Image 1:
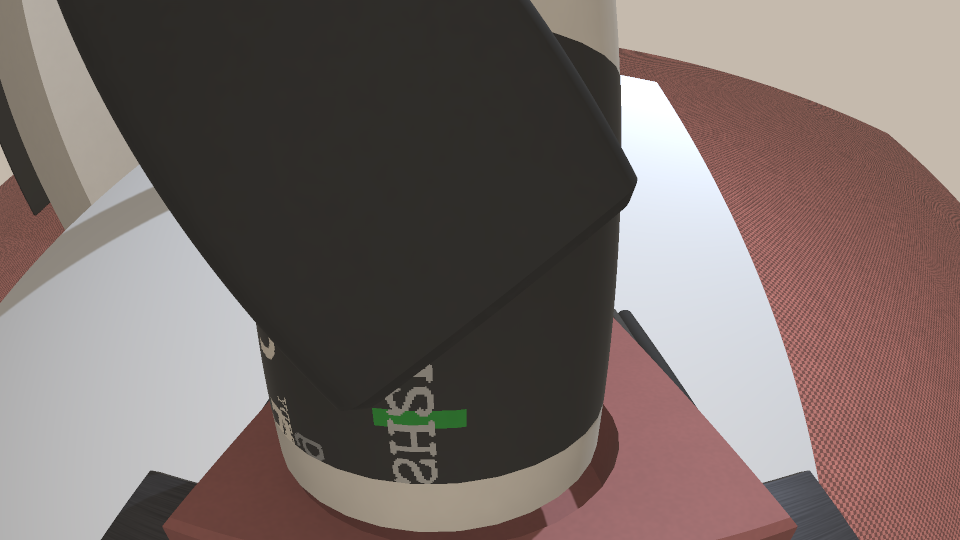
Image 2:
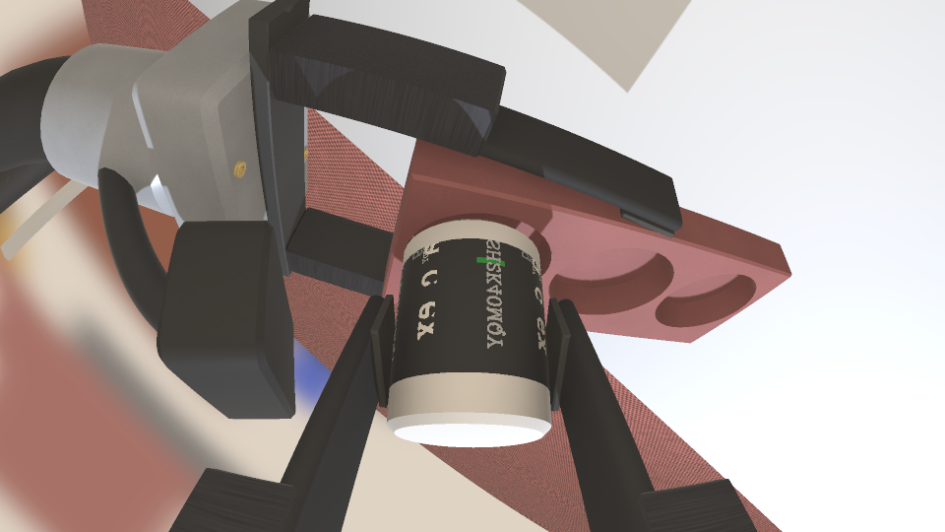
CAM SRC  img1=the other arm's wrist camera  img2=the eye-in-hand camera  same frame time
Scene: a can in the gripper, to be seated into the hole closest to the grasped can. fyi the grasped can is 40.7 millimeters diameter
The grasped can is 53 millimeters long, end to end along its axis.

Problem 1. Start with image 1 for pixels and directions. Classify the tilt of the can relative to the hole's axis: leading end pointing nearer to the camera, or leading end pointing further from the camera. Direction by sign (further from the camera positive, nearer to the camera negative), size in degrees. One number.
0
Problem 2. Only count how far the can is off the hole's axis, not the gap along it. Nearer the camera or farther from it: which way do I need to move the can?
Farther from it.
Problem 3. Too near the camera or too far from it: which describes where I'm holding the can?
Too near the camera.
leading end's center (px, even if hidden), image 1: (438, 430)
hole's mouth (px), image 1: (452, 422)
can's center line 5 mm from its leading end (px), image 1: (437, 397)
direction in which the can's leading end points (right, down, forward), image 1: [0.00, 0.98, 0.20]
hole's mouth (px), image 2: (478, 261)
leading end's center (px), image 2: (471, 257)
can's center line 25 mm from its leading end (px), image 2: (470, 334)
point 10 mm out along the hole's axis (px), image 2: (477, 289)
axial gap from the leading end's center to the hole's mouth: 0 mm
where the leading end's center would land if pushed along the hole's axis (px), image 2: (471, 256)
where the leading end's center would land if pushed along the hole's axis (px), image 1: (438, 432)
